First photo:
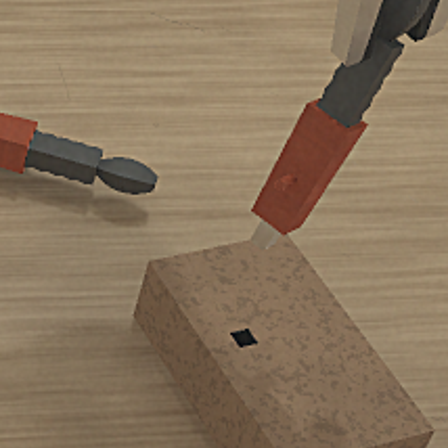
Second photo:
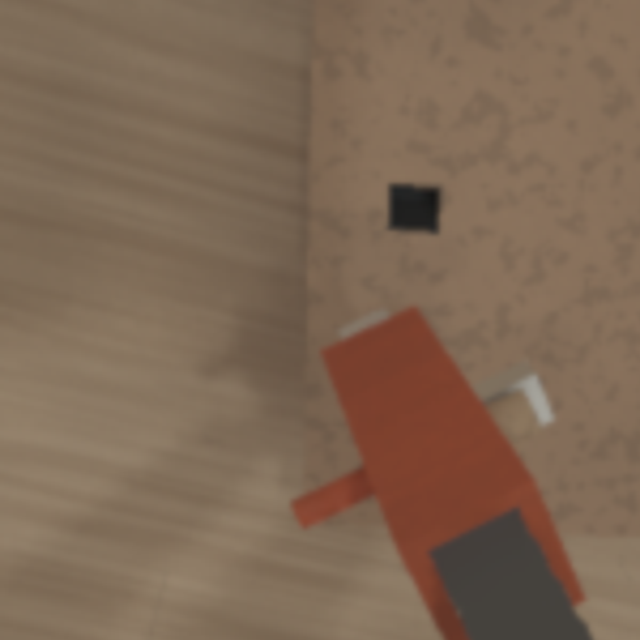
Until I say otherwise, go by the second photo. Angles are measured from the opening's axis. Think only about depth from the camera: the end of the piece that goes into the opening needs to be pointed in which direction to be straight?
Toward the camera
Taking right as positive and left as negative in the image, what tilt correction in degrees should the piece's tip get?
16°
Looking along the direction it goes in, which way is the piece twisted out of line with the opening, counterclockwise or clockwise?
It's twisted 24° counterclockwise out of line.
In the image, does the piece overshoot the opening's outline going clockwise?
No.
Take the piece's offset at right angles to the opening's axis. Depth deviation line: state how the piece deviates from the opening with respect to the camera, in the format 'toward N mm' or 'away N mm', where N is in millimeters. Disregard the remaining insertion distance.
toward 1.5 mm
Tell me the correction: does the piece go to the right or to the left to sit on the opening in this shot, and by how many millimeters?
To the right, 3.0 millimeters
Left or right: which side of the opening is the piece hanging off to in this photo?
left
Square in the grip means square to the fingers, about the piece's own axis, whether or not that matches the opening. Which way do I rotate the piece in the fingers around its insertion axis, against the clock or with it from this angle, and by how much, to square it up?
With the clock, 18°
